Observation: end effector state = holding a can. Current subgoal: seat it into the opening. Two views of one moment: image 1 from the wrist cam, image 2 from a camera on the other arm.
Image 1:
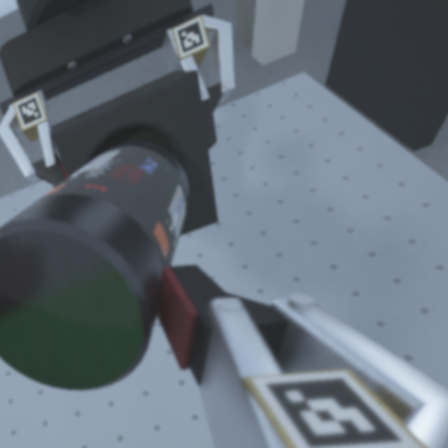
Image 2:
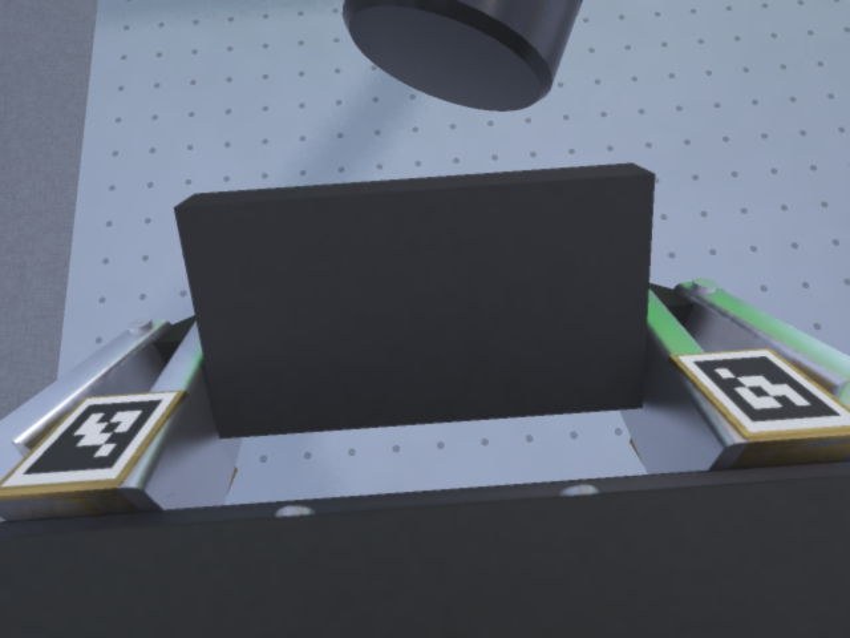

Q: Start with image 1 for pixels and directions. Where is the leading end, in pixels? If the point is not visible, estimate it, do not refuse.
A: [134, 198]

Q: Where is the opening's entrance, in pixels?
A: [134, 182]

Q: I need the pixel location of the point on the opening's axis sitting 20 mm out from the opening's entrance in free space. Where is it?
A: [141, 191]

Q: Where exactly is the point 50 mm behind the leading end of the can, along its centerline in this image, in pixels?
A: [111, 232]

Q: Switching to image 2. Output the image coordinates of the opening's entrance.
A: [431, 205]

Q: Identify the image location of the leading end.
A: [445, 70]

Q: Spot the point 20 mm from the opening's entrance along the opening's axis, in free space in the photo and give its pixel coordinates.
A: [426, 128]

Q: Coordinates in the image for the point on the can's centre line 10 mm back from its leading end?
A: [457, 25]

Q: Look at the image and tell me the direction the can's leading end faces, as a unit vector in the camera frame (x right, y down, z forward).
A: [-0.29, 0.91, 0.29]

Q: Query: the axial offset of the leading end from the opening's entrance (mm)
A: 32.8 mm

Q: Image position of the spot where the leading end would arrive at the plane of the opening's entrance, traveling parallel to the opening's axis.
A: [452, 203]

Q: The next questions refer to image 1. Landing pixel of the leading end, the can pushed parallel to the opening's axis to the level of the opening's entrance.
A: [124, 183]

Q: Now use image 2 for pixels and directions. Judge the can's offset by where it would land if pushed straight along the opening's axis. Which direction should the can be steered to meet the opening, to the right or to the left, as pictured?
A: It should be steered to the left.

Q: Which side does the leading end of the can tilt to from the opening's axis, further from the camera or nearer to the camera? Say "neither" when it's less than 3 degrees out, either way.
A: Further

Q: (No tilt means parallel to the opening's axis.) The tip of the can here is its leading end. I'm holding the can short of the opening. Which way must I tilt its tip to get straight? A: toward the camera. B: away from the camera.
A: A

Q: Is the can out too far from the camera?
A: No

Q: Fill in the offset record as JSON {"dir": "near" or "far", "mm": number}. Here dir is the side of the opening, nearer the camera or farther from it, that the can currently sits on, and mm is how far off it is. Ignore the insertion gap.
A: {"dir": "near", "mm": 1.5}

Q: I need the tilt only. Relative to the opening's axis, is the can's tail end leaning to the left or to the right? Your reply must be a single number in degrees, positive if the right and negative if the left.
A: 21
